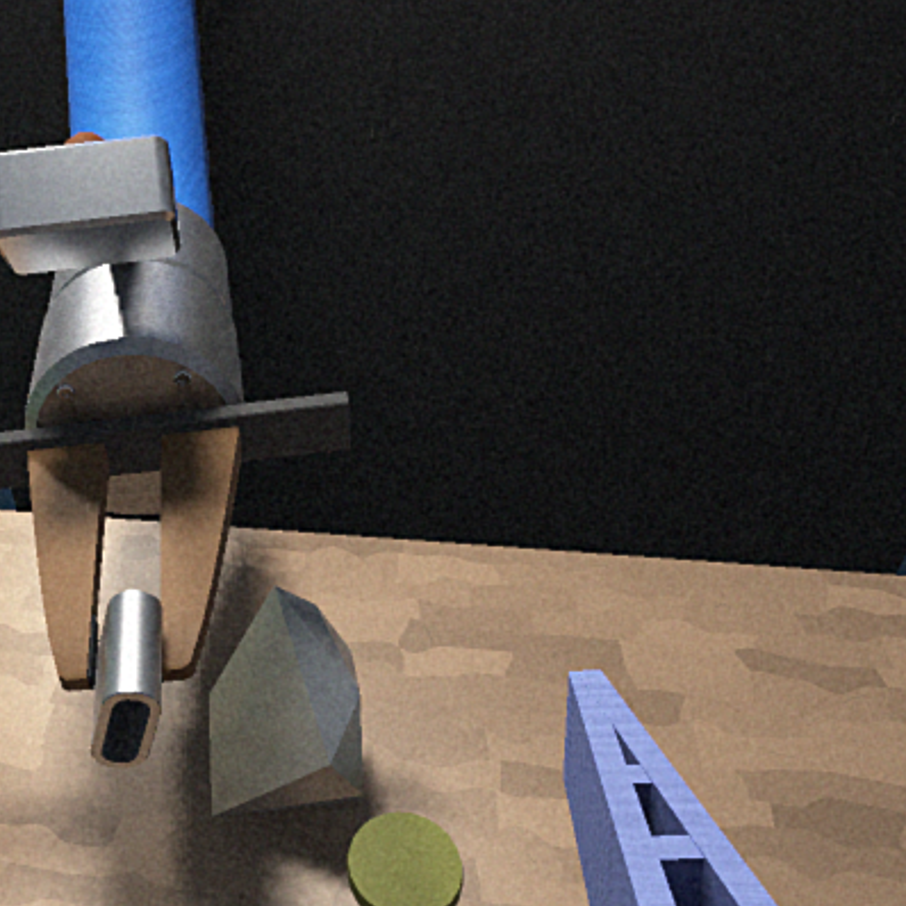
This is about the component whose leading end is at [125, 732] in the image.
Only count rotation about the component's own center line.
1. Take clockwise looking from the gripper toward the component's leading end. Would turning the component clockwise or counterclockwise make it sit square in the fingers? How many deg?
Clockwise, 19.2°

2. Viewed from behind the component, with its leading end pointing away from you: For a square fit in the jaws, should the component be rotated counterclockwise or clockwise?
Clockwise

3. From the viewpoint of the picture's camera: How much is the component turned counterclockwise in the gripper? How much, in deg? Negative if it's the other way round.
-19.2

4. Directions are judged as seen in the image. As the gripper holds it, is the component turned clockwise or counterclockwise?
Clockwise
